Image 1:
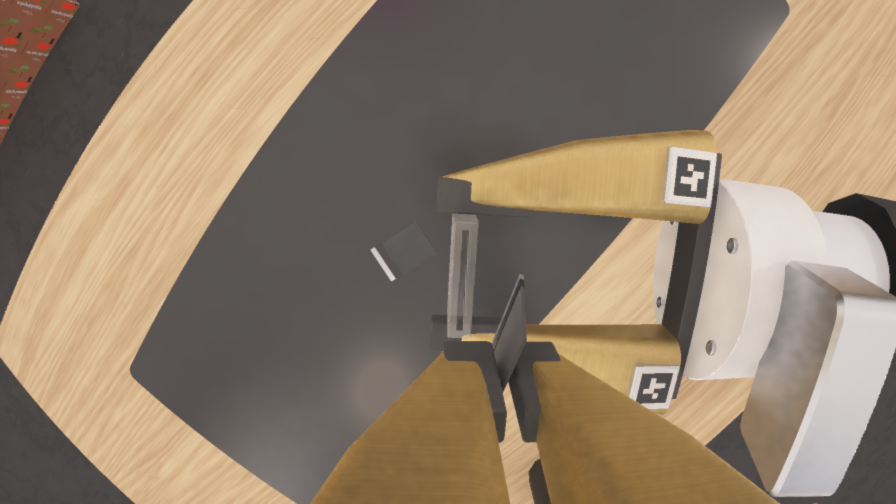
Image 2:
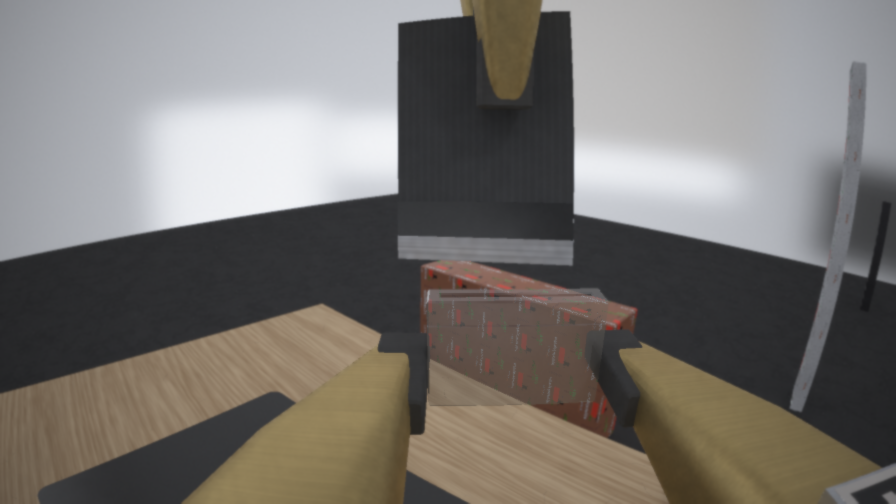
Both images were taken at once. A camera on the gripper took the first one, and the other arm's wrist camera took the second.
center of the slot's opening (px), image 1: [462, 282]
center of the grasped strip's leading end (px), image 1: [502, 322]
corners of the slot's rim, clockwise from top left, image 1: [463, 230], [468, 231], [462, 330], [456, 330]
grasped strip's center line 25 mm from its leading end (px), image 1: [499, 364]
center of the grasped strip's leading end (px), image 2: [482, 261]
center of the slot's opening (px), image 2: [517, 294]
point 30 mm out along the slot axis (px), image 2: [523, 140]
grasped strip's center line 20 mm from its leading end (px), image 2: [483, 141]
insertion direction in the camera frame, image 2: [0.00, 0.96, 0.28]
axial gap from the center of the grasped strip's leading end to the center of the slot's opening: 10.3 mm
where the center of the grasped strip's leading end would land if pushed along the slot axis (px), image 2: [481, 317]
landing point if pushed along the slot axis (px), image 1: [498, 309]
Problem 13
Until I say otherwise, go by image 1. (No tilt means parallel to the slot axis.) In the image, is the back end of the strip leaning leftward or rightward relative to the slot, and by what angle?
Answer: Leftward, 7.7°
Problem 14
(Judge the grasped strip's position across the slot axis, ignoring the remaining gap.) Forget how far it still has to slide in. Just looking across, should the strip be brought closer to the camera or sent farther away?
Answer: closer
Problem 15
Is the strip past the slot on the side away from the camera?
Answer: Yes
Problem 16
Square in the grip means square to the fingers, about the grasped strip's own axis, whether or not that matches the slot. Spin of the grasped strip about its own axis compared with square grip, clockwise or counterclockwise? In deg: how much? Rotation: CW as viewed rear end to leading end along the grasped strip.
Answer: clockwise, 16.9°
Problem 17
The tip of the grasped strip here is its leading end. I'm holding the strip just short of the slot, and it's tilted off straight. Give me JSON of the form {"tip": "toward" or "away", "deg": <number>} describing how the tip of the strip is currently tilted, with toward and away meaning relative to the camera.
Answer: {"tip": "away", "deg": 1.9}
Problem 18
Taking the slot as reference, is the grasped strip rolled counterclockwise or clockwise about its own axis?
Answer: clockwise
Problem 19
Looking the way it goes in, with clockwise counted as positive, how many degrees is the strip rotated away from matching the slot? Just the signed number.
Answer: +15.7
